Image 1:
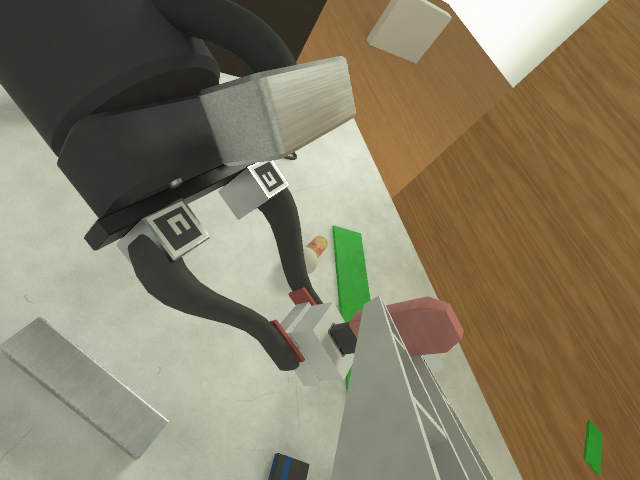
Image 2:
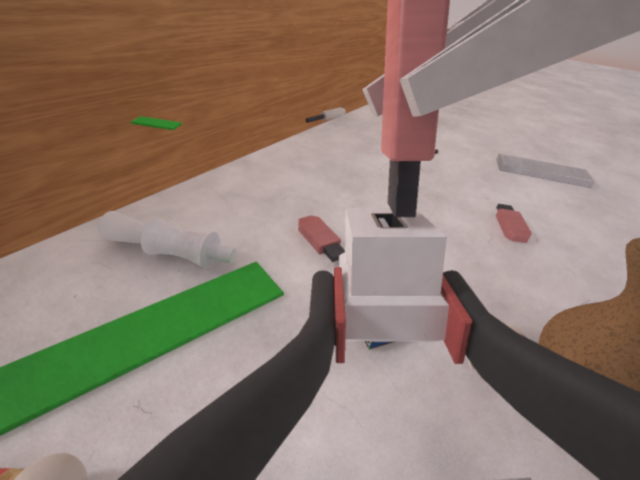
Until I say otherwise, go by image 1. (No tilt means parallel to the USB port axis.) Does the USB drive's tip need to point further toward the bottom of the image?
No
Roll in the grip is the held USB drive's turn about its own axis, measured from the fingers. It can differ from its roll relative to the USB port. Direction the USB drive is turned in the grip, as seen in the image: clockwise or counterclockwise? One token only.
clockwise
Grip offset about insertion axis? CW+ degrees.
+13°
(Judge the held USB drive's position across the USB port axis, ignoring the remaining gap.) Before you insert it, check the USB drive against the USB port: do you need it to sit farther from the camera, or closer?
Farther
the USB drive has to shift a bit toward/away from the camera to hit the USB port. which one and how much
away, 3.0 mm
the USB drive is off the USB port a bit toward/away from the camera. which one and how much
toward, 3.0 mm
